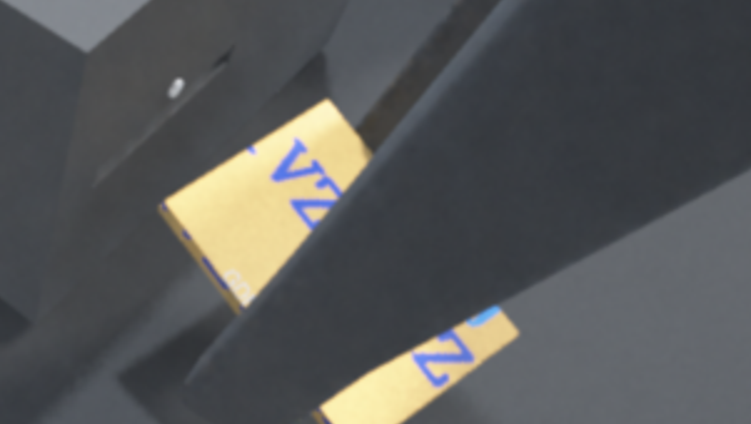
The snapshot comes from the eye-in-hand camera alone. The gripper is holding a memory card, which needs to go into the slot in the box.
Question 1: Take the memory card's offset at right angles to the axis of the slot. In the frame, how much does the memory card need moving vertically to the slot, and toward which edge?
1 mm, toward the bottom edge
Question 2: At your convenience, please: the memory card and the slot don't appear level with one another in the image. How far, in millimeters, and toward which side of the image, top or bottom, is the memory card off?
Toward the top, 1 mm
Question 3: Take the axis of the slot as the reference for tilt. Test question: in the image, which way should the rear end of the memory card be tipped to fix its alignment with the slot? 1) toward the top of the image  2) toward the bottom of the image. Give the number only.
1
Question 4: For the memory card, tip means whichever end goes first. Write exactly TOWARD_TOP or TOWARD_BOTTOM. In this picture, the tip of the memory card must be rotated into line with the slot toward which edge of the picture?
TOWARD_BOTTOM
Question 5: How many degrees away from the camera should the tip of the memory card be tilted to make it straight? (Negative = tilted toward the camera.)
6.3°
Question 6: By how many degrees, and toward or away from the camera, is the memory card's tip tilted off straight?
6.3 degrees, toward the camera.
